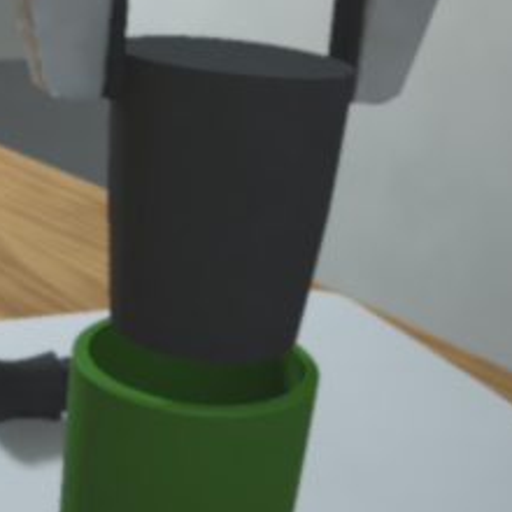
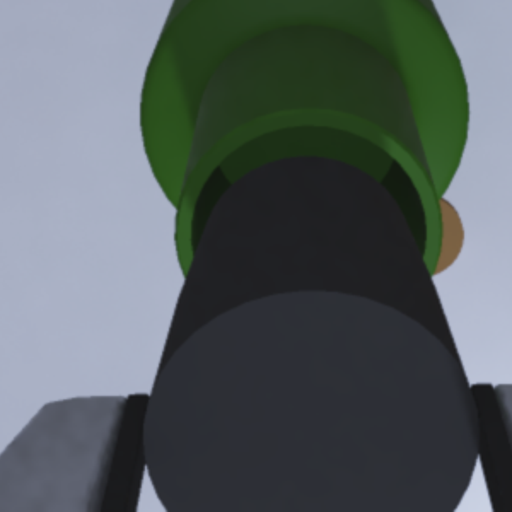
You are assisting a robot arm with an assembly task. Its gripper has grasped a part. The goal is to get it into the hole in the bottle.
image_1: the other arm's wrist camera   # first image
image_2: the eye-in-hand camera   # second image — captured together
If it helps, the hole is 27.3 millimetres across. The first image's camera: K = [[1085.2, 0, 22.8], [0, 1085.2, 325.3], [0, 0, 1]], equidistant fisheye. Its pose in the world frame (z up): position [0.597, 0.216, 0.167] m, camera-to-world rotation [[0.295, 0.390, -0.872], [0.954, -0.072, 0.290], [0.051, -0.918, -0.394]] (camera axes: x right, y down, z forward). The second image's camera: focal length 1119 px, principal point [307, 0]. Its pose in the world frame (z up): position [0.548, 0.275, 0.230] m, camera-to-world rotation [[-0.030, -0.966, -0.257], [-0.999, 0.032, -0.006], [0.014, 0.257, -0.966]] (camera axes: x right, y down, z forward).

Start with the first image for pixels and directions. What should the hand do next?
It's lined up and straight, so slide it straight in.
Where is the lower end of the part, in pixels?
[203, 322]
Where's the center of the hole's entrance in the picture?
[196, 355]
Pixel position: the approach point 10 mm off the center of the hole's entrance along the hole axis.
[206, 279]
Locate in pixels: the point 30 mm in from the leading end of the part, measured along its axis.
[231, 80]
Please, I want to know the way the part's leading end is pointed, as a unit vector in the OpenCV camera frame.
[-0.05, 0.92, 0.39]
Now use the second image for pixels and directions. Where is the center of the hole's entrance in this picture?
[308, 236]
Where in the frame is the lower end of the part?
[306, 253]
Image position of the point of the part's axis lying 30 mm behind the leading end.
[311, 419]
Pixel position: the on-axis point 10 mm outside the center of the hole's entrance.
[310, 279]
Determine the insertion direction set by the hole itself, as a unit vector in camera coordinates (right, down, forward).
[-0.01, -0.26, 0.97]
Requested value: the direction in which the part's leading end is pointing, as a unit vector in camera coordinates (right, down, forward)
[-0.01, -0.26, 0.97]
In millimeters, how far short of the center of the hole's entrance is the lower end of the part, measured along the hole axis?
4.4 mm
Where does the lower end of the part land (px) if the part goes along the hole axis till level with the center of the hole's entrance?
[306, 235]
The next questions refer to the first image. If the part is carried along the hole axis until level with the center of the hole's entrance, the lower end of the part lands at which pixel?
[199, 355]
